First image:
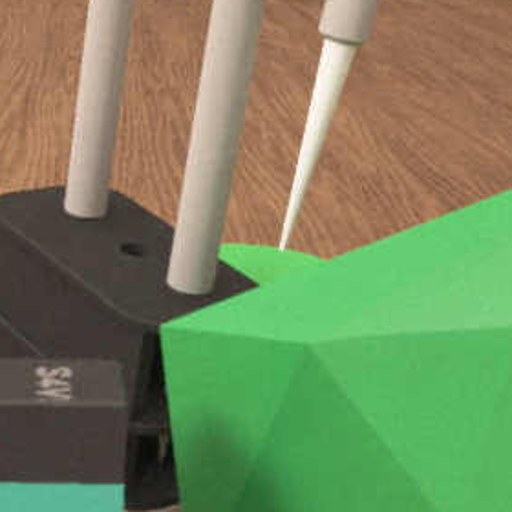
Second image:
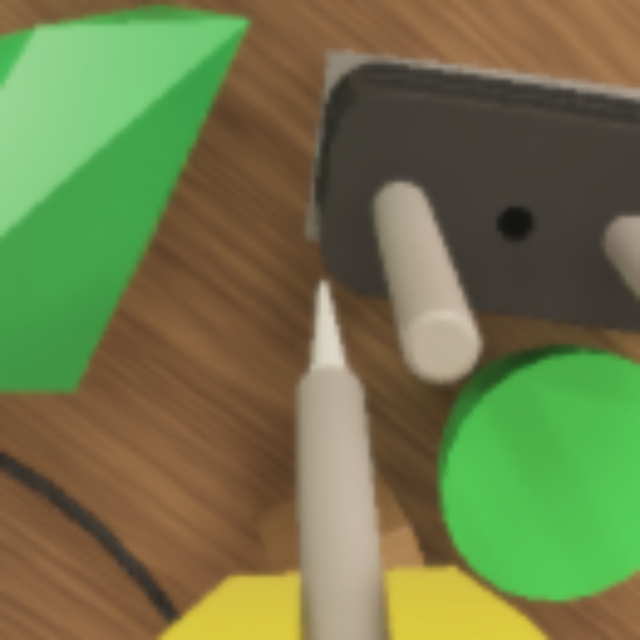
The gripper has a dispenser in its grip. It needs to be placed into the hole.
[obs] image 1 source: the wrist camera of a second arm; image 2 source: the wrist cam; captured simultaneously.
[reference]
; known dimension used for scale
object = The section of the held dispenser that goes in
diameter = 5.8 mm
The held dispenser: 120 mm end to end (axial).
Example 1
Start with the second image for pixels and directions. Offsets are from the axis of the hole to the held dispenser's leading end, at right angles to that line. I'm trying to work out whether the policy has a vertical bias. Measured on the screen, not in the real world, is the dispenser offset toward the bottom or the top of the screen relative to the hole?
Bottom

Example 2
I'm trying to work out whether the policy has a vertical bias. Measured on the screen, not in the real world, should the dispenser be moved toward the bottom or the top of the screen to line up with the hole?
Top

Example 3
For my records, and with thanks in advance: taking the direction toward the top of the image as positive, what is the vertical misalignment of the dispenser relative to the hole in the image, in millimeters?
-7.6 mm

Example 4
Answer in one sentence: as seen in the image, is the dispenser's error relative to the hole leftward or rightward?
Its error is leftward.

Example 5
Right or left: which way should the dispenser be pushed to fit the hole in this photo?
It should be pushed to the right.

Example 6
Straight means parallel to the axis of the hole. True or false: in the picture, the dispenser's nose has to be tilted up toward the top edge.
False
